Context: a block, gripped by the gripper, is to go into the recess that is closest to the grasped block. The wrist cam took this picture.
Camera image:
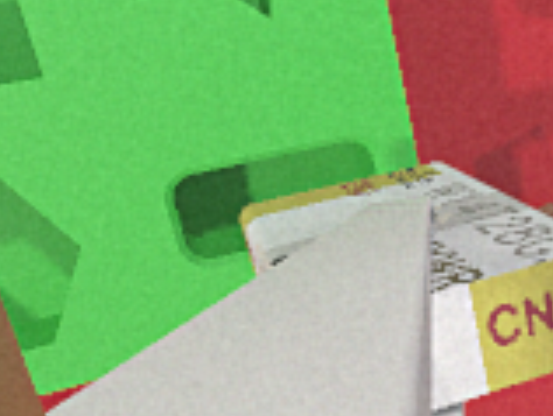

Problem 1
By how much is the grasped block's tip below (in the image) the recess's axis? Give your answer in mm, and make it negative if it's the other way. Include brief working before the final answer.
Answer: Leading end at (354, 219), recess at (282, 200)
Gap along the axis ≈ 50.7 mm
Pushed straight in, it lands at (316, 181)
Its miss has a component of 16.1 px toward the top of the picture
Scale that way ≈ 3.59 px/mm
Offset = 16.1 / 3.59 = 4.5 mm
=> -4.5
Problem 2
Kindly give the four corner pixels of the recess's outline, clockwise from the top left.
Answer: (166, 180), (370, 137), (387, 218), (192, 265)
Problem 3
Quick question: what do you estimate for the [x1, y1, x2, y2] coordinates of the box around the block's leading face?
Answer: [238, 161, 458, 279]
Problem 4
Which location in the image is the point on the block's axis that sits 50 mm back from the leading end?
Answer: (412, 276)
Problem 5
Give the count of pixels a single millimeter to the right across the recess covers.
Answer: 3.8
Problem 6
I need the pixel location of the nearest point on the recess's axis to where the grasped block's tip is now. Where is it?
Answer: (313, 242)
